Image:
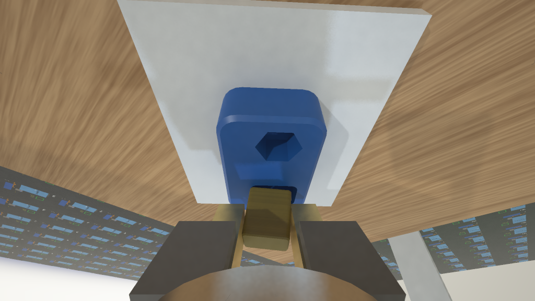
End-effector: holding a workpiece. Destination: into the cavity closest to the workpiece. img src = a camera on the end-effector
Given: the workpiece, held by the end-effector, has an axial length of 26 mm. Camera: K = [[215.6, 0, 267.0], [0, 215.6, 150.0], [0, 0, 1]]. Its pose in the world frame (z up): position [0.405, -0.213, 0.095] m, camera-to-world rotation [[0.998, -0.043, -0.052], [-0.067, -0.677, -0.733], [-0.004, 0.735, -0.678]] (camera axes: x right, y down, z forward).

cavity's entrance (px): [273, 195]
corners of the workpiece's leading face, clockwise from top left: [251, 186], [290, 190], [288, 204], [252, 201]
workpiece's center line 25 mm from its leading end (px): [265, 240]
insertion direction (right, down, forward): [0.00, -0.74, 0.68]
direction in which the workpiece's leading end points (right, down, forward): [0.10, -0.73, 0.67]
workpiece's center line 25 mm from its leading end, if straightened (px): [270, 240]
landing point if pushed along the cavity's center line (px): [270, 194]

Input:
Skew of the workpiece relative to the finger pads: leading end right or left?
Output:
right

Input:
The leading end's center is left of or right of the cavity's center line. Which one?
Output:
left

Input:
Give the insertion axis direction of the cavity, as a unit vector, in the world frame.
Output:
[0.00, 0.00, -1.00]

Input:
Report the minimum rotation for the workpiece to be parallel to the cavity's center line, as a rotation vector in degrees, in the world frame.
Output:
[0, 6, 0]

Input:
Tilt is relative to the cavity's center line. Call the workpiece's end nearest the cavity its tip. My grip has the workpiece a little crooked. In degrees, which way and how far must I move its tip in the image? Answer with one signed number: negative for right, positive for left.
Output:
6°

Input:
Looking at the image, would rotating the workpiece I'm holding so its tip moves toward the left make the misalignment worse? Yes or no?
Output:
No
